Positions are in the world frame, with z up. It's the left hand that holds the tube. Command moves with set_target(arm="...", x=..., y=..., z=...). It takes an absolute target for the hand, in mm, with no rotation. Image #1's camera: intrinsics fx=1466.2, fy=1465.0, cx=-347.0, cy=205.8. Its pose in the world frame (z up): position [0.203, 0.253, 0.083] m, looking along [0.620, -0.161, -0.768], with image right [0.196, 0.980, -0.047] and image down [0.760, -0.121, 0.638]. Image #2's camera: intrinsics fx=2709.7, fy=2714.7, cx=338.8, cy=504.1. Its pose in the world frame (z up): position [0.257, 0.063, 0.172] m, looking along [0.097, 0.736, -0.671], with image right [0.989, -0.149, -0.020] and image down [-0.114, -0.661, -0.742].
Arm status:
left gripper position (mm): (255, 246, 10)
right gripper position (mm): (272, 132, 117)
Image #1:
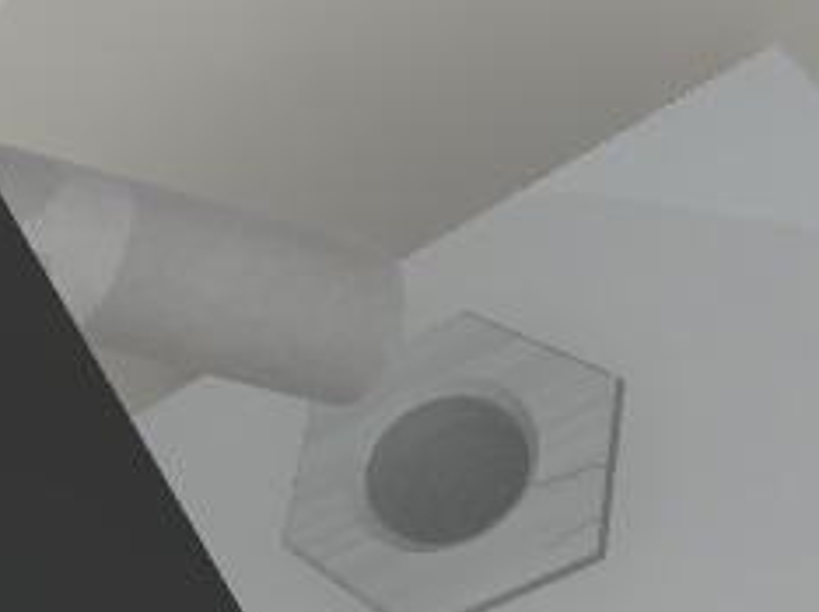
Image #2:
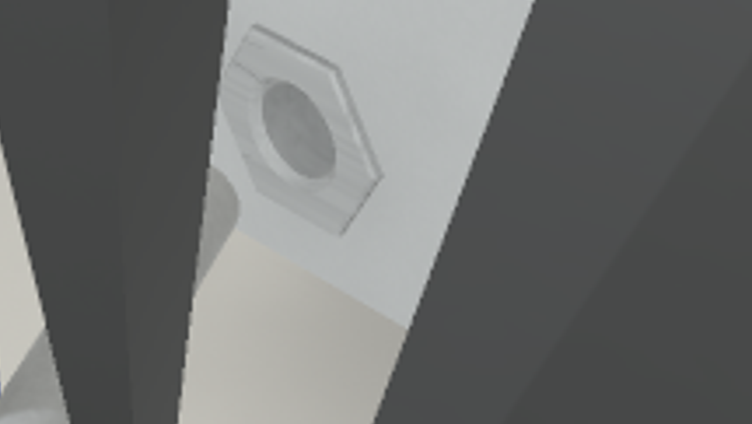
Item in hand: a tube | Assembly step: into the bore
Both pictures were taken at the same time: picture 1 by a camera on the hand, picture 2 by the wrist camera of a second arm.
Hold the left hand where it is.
set_target(arm="left", x=255, y=246, z=10)
